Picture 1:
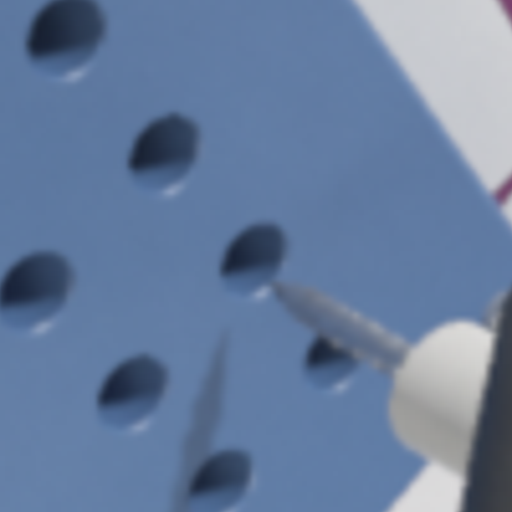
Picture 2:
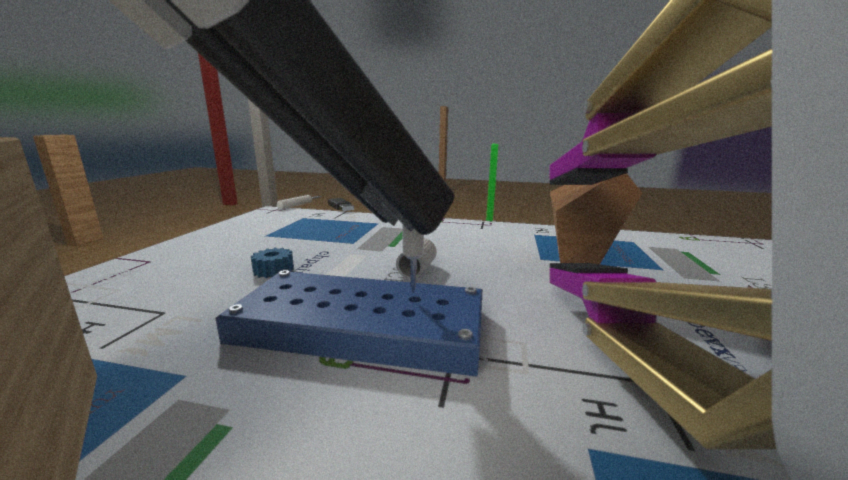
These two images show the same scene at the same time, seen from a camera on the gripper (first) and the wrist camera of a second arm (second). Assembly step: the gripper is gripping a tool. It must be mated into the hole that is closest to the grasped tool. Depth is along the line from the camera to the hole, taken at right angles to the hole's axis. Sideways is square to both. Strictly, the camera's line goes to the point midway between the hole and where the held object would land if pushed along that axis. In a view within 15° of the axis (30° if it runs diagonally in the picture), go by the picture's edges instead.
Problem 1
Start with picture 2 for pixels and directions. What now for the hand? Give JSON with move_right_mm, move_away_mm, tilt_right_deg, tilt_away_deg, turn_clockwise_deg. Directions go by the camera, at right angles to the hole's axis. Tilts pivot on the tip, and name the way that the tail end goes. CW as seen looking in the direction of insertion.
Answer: {"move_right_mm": 0.8, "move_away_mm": 0.8, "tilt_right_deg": 0, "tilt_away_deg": 0, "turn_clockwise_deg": 0}
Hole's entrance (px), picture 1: [255, 261]
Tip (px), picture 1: [270, 283]
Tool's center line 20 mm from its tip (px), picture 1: [453, 392]
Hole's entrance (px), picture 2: [415, 299]
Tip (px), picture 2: [413, 293]
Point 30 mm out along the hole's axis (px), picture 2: [415, 235]
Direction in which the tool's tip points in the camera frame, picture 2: [-0.01, 0.95, 0.31]
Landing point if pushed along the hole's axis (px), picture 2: [413, 300]
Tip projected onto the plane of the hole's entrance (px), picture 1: [241, 266]
